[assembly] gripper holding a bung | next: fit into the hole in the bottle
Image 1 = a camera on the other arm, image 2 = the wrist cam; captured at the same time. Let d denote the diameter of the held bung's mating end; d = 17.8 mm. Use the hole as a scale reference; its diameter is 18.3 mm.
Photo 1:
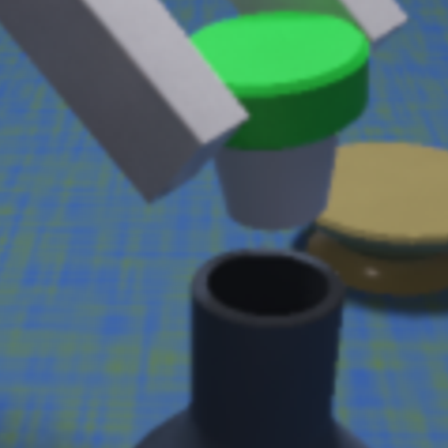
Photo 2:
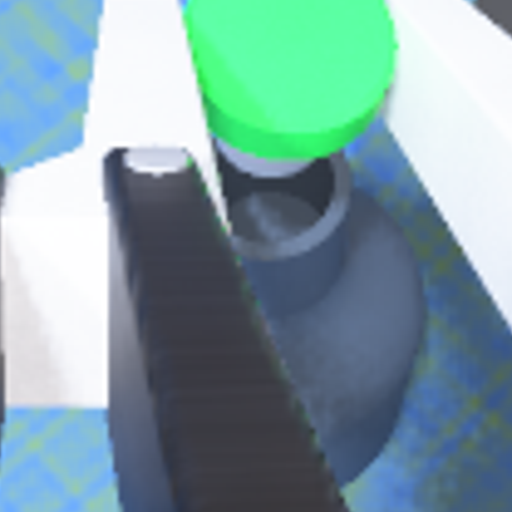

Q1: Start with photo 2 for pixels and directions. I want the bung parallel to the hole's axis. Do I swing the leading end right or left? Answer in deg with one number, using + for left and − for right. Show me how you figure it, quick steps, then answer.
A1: Leading end at (269, 127)
20 mm back along its center line: (288, 46)
If it were straight, that would be at (266, 43)
The difference has a component of 21.3 px right
At about 8.68 px/mm, that's 21.3 / 8.68 = 2.5 mm
Its upper end leans asin(2.5 / 20) = 7° that way, so its leading end points left
=> -7
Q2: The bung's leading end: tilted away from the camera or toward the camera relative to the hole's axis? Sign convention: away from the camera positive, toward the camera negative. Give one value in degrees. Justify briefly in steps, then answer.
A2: If it were straight, the bung would be seen about 29° from end-on
It's seen about 28° from end-on
Its upper end leans 29 - 28 = 1° toward the camera, so its leading end points away from the camera
=> +1
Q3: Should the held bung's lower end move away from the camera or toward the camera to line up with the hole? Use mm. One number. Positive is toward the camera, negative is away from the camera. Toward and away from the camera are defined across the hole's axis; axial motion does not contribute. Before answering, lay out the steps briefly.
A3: Photo 2: leading end at (269, 127), hole at (268, 182)
Photo 1: leading end at (276, 203), hole at (267, 283)
Let g be the gap along the axis, d the offset away from photo 2's camera, and s the offset to the right in photo 2
s ≈ 0.4 mm
In photo 2 it looks 7.1 mm out along the axis: 0.44 g + 0.9 d = 7.1
In photo 1 it looks 11.3 mm out along the axis: 0.86 g - 0.33 d - 0.4 s = 11.3
Solving: g = 13.8 mm, d = 1.2 mm
=> +1.2
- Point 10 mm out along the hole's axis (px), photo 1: (271, 223)
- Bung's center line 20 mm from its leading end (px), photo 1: (270, 69)
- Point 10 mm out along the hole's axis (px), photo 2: (266, 148)
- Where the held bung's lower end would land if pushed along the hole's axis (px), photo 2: (270, 175)
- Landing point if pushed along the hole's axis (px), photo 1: (271, 286)
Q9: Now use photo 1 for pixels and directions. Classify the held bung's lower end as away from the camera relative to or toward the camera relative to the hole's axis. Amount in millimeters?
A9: Toward, 1.0 mm
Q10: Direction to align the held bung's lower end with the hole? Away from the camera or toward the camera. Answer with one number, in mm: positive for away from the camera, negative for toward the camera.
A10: +1.0
